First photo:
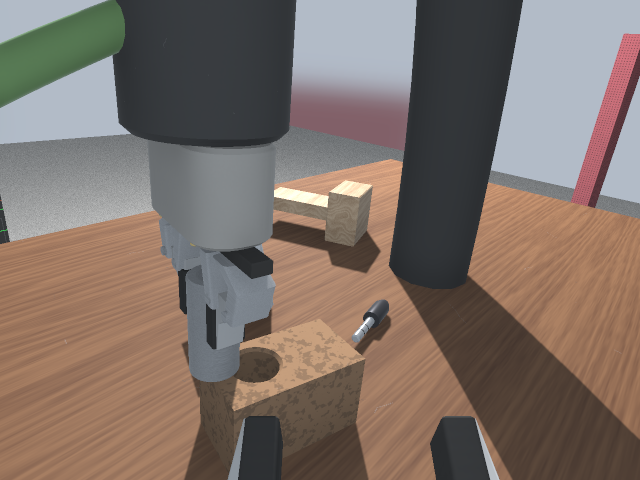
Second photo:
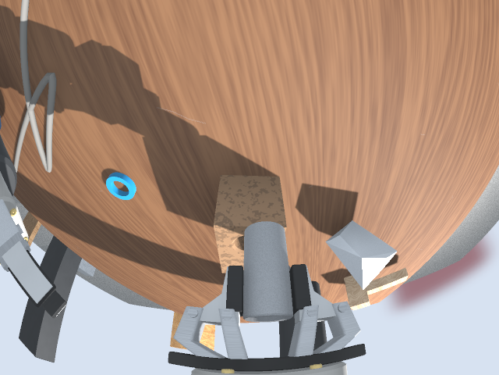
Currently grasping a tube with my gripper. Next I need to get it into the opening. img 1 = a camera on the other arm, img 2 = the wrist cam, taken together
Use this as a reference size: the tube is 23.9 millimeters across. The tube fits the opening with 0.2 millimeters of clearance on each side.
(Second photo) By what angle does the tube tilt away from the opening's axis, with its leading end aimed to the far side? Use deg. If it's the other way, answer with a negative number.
0
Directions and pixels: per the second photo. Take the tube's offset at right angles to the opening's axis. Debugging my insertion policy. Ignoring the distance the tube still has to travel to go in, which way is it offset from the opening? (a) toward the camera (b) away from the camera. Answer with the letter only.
a
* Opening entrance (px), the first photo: [255, 363]
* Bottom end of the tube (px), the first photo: [214, 365]
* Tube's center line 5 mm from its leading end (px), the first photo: [214, 357]
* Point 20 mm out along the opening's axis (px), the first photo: [256, 330]
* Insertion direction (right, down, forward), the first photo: [-0.08, 0.92, 0.39]
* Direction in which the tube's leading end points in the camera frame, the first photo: [-0.08, 0.92, 0.39]
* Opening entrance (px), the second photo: [252, 245]
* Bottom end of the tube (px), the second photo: [264, 233]
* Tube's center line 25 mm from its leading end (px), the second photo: [266, 272]
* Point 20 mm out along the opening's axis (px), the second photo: [252, 273]
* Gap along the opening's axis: 2.1 mm
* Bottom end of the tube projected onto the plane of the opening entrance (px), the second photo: [264, 230]
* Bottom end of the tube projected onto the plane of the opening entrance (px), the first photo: [214, 368]
